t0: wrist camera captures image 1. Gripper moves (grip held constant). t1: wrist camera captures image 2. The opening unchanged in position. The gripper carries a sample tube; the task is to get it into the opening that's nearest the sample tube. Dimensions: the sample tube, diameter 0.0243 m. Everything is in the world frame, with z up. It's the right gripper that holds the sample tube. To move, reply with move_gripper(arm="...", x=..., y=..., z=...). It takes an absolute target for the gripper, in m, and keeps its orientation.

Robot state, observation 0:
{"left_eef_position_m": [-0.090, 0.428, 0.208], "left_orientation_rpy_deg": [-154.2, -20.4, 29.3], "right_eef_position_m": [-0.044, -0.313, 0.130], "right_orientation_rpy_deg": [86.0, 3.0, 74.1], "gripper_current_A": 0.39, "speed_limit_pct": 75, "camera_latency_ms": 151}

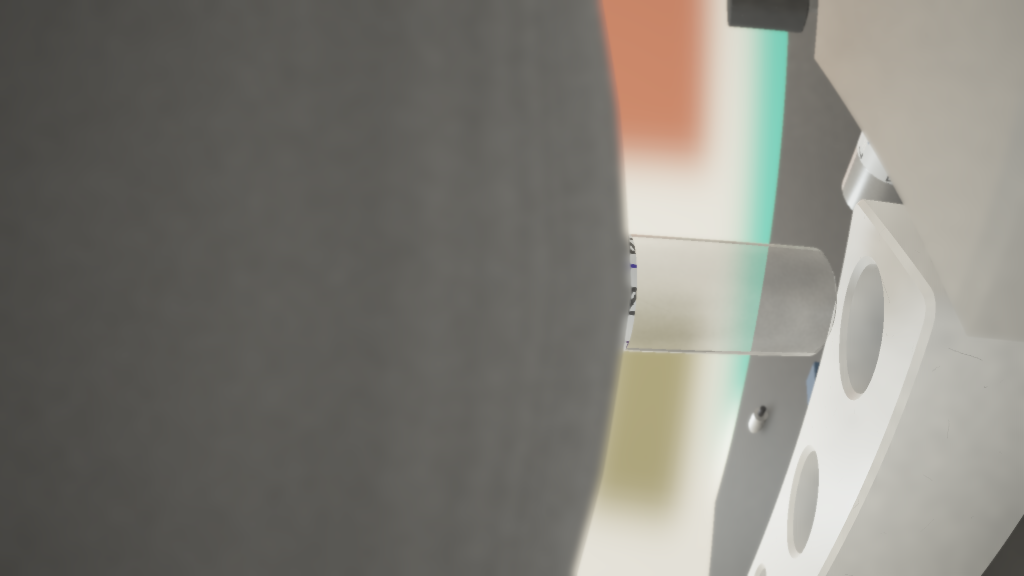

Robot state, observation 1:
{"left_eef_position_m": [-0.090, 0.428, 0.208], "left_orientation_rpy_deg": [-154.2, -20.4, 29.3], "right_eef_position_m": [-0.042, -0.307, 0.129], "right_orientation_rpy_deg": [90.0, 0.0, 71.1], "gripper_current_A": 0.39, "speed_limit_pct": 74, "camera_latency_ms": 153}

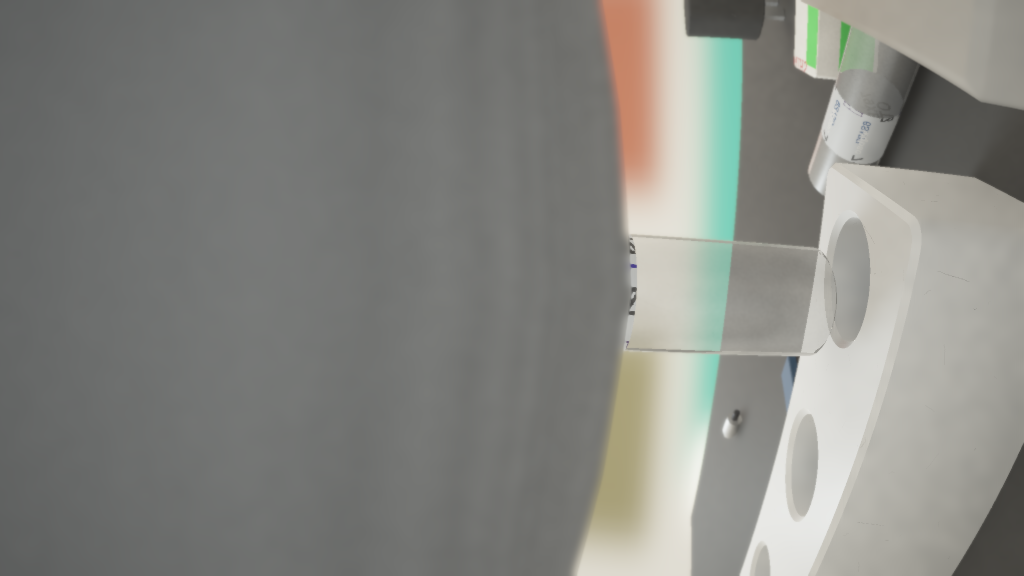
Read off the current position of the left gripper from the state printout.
[-0.090, 0.428, 0.208]

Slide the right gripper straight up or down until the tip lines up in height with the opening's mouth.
move_gripper(arm="right", x=-0.042, y=-0.307, z=0.123)

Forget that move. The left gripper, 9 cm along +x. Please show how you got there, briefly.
Now at [-0.090, 0.428, 0.208]
Move by [0.090, 0.000, 0.000]
x: -0.090 + 0.090 = 0.000
y: 0.428 + 0.000 = 0.428
z: 0.208 + 0.000 = 0.208
Answer: move_gripper(arm="left", x=0.000, y=0.428, z=0.208)
